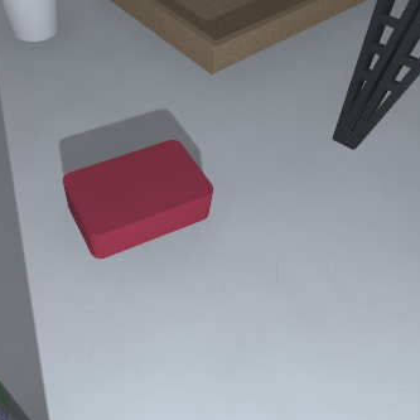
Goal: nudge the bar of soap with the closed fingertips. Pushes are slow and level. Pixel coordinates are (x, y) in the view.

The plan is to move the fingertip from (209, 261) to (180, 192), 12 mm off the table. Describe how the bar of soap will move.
It slides, and turns counterclockwise by about 30° (seen from above).
